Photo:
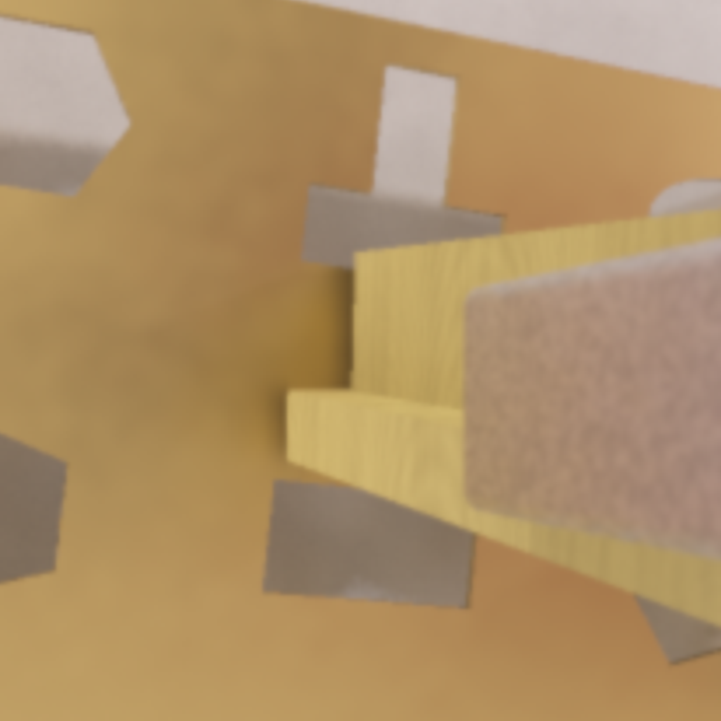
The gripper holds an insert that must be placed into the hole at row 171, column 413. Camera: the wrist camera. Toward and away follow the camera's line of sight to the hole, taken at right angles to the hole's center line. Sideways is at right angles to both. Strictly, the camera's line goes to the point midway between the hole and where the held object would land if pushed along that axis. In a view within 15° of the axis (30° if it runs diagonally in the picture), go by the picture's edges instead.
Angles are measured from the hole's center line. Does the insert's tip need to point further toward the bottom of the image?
Yes

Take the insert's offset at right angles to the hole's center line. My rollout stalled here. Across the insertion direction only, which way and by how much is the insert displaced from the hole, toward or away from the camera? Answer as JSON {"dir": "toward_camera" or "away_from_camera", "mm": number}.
{"dir": "toward_camera", "mm": 19}

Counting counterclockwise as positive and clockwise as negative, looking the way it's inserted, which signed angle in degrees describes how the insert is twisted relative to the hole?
7°

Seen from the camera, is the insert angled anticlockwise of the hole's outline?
Yes

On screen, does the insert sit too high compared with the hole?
No

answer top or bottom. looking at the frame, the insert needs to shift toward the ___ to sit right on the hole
top

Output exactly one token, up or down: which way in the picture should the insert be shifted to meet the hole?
up
